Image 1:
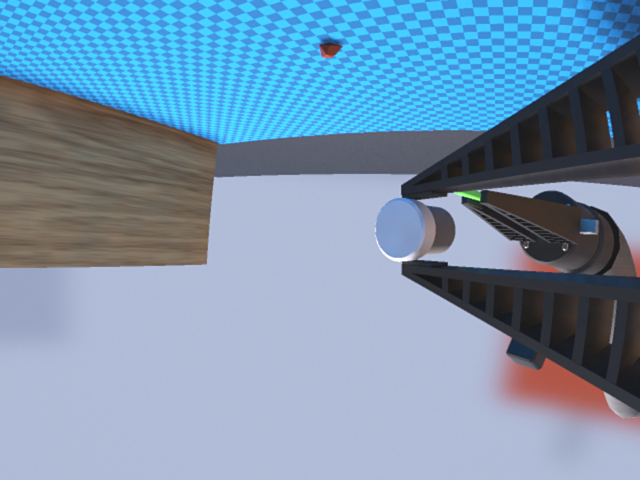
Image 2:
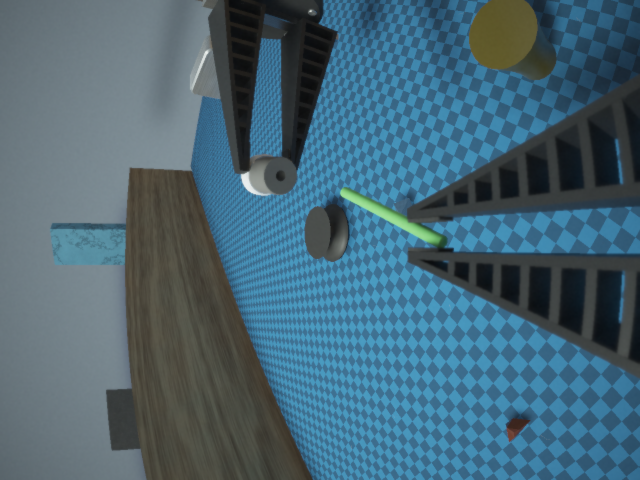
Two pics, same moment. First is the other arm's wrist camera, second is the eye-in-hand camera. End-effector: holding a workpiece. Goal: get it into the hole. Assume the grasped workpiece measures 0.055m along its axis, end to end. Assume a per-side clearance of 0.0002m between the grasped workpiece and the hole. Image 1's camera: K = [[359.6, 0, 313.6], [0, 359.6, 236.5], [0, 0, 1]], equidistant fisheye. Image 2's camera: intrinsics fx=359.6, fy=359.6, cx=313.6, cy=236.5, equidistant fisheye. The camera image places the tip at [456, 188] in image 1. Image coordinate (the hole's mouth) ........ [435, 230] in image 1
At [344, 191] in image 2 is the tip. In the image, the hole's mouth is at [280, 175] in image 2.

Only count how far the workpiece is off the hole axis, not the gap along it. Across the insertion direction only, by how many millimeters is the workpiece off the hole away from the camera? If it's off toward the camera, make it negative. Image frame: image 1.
+6 mm
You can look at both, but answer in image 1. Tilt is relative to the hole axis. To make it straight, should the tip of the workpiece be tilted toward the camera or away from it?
The tip should be tilted 13° away from the camera.
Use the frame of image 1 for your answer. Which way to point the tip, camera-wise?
Away from the camera.
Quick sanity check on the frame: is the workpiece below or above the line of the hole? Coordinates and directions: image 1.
Above
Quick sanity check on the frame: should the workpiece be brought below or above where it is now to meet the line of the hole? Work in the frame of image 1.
Below
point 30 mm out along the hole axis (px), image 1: [470, 231]
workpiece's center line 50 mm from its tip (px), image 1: [480, 196]
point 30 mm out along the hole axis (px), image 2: [316, 178]
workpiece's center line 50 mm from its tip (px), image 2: [432, 237]
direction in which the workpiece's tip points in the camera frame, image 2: [-0.52, -0.39, 0.76]
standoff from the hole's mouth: 24 mm
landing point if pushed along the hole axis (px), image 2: [314, 187]
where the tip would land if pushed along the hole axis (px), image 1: [427, 182]
